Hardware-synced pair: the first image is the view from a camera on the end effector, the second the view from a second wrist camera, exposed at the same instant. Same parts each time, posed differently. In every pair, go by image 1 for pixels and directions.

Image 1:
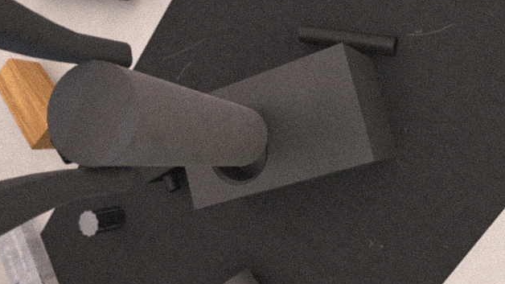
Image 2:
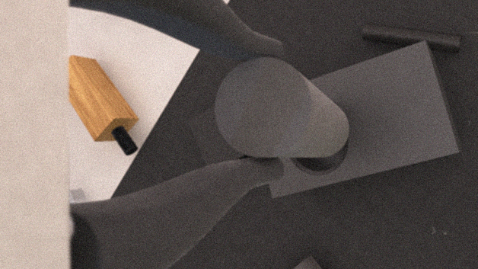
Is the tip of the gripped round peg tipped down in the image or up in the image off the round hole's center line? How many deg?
down, 3°
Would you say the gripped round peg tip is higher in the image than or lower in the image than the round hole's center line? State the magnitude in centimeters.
higher, 0.7 cm
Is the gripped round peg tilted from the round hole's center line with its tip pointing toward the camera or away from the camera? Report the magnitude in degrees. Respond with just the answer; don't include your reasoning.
away, 9°
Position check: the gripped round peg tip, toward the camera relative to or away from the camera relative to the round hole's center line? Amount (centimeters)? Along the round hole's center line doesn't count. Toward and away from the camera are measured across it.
toward, 0.4 cm

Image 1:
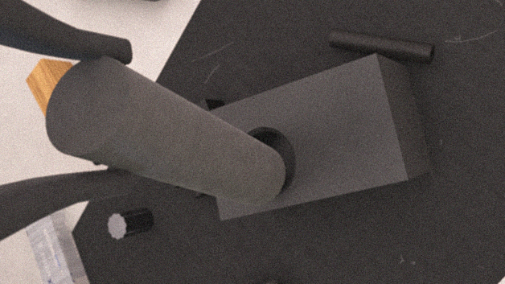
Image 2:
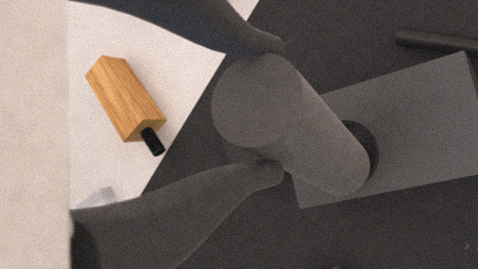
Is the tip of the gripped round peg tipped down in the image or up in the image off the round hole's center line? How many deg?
down, 15°
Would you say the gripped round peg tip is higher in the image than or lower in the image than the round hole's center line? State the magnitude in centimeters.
lower, 0.5 cm
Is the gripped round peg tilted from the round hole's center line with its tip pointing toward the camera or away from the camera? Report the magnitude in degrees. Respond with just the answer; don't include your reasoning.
away, 8°
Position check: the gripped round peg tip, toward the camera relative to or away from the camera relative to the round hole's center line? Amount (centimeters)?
away, 0.2 cm
